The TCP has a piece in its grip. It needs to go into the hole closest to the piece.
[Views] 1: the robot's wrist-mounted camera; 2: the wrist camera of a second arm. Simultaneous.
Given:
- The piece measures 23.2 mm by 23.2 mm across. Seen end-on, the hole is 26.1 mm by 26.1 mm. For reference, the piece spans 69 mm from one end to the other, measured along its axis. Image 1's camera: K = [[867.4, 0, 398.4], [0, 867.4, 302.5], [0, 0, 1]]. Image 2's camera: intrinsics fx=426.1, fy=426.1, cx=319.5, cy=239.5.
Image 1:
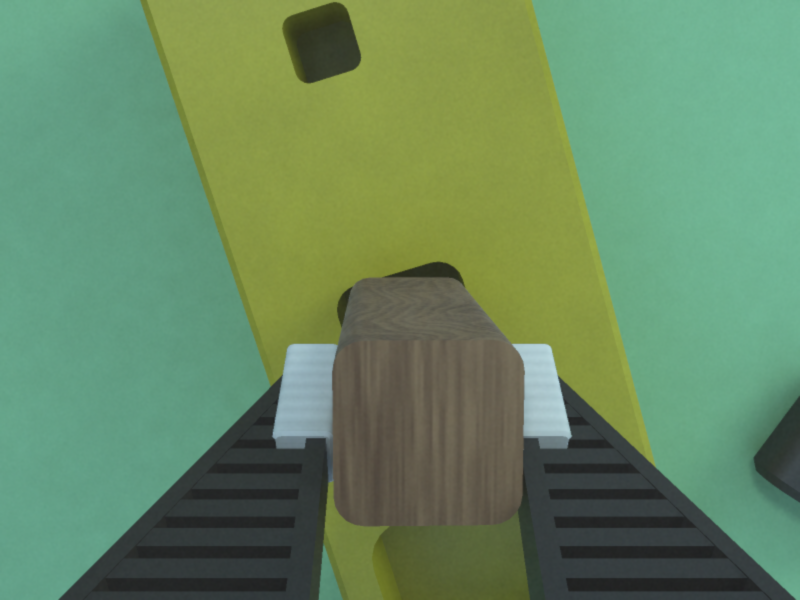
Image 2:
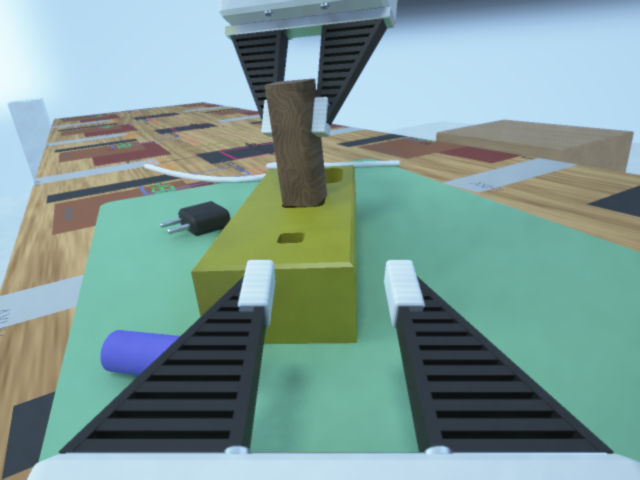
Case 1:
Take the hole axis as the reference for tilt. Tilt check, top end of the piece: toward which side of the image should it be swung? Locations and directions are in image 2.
Right
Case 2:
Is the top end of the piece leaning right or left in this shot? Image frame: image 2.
Left.
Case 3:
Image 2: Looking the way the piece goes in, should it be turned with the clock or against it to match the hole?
Against it
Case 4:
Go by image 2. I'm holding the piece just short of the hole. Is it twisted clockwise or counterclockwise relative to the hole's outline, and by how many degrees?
Clockwise, 16.9 degrees.
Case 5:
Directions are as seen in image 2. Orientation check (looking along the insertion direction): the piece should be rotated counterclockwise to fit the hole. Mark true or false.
True
